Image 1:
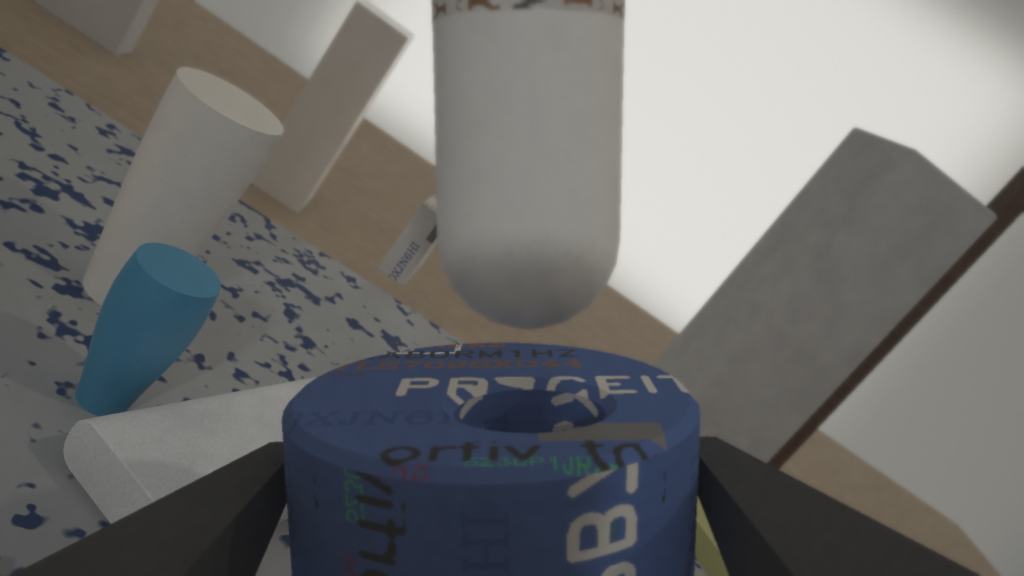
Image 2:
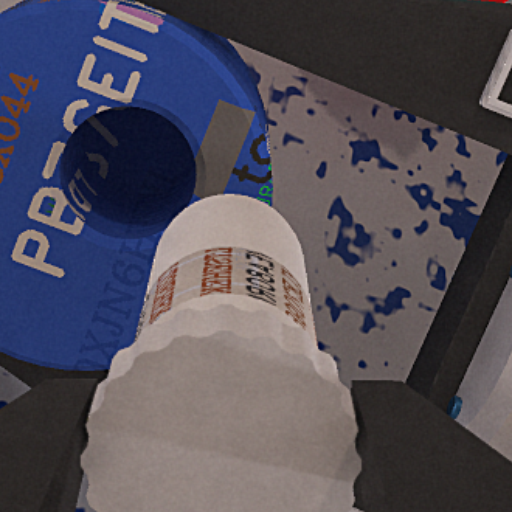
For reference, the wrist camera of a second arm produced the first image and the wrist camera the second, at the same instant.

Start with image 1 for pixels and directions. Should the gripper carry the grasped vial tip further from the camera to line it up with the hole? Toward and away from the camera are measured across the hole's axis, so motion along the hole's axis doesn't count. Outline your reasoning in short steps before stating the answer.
Image 1: tip at (528, 325), hole at (529, 402)
Image 2: tip at (230, 247), hole at (127, 175)
Let g be the gap along the axis, d the offset away from image 1's camera, and s the offset to the right in image 1
s ≈ -0.1 mm
In image 1 it looks 11.5 mm out along the axis: 0.95 g + 0.32 d = 11.5
In image 2 it looks 23.1 mm across the axis (right is positive): -1.0 d + 0.02 s = 23.1
Solving: g = 19.9 mm, d = -23.1 mm
So: yes

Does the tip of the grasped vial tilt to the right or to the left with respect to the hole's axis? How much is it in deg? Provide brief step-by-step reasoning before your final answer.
Tip at (528, 325)
30 mm back along its center line: (528, 122)
If it were straight, that would be at (527, 122)
The difference has a component of 0.4 px to the right
At about 6.94 px/mm, that's 0.4 / 6.94 = 0.1 mm
Its rear end leans asin(0.1 / 30) = 0° that way
So: 0°
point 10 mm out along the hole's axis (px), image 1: (529, 349)
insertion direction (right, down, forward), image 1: [0.01, 0.98, 0.19]
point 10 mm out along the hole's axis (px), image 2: (122, 187)
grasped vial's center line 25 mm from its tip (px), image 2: (228, 291)
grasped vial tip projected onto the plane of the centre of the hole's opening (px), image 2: (231, 219)
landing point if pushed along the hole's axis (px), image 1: (529, 449)
